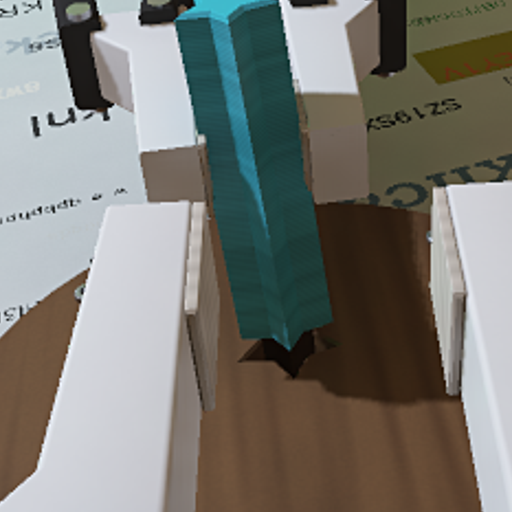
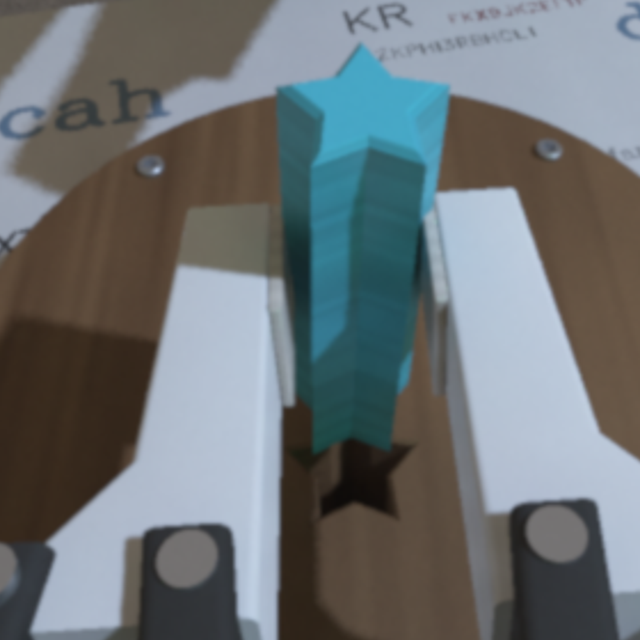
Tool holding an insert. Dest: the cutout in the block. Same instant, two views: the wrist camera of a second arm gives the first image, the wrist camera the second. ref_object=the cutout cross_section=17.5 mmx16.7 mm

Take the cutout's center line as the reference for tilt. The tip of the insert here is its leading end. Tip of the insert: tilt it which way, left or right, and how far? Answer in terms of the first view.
2° to the left

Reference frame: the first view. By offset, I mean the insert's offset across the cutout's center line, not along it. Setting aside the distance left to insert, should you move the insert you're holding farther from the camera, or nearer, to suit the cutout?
Farther

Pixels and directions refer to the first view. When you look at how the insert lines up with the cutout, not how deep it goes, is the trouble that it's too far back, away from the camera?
No

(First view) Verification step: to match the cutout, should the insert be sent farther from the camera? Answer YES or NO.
YES

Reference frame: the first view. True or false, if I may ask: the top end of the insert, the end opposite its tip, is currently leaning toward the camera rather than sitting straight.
False

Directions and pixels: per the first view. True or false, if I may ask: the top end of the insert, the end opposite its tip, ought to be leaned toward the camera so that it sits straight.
True

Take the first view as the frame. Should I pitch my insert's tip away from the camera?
Yes.
